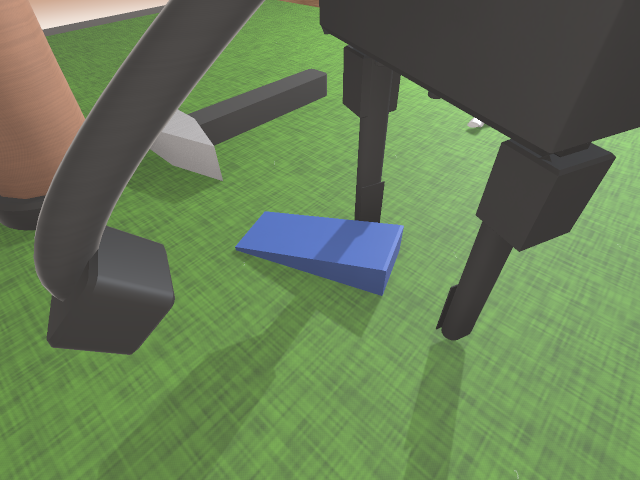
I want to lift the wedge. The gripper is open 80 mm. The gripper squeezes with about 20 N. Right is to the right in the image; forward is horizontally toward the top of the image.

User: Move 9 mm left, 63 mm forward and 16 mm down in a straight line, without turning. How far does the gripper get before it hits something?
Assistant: About 21 mm
